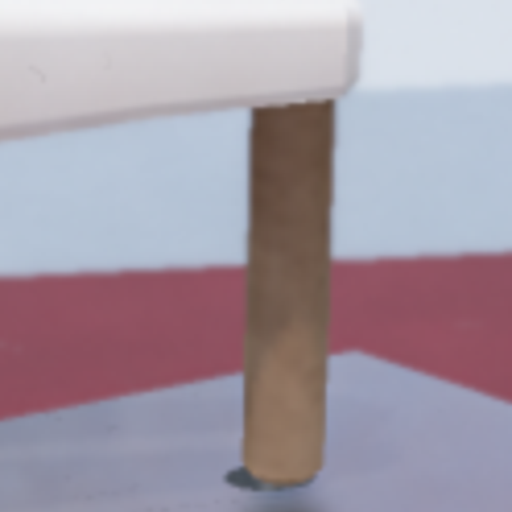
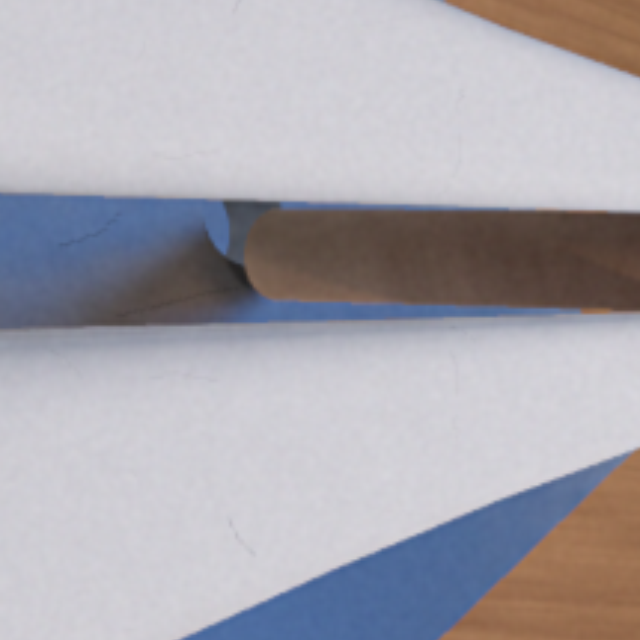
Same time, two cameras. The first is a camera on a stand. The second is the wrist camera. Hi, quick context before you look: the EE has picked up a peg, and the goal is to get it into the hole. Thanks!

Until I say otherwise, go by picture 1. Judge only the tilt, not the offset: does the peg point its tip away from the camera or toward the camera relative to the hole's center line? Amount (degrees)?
Away, 9°
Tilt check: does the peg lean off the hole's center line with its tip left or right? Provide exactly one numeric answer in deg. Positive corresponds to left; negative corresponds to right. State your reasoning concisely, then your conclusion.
Tip at [283, 471]
30 mm back along its center line: [292, 131]
If it were straight, that would be at [277, 116]
The difference has a component of 14.0 px right
At about 12.51 px/mm, that's 14.0 / 12.51 = 1.1 mm
Its rear end leans asin(1.1 / 30) = 2° that way, so its tip points left
Answer: +2
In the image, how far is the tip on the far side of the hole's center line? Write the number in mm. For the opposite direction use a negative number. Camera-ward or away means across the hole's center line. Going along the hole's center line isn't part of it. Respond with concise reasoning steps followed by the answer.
Picture 1: tip at [283, 471], hole at [269, 477]
Picture 2: tip at [269, 254], hole at [243, 213]
Let g be the gap along the axis, d the offset away from picture 1's camera, and s the offset to the right in picture 1
s ≈ 1.1 mm
In picture 1 it looks 0.5 mm out along the axis: 0.96 g + 0.29 d = 0.5
In picture 2 it looks 3.4 mm across the axis (down is positive): -0.95 d + 0.32 s = 3.4
Solving: g = 1.5 mm, d = -3.2 mm
Answer: -3.2
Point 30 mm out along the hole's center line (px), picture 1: [264, 127]
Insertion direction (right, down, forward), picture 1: [0.02, 0.94, 0.33]
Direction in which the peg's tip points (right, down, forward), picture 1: [-0.01, 0.88, 0.48]
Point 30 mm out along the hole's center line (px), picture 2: [564, 147]
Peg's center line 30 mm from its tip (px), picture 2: [599, 260]
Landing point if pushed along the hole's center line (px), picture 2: [255, 257]
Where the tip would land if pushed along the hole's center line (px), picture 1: [283, 488]
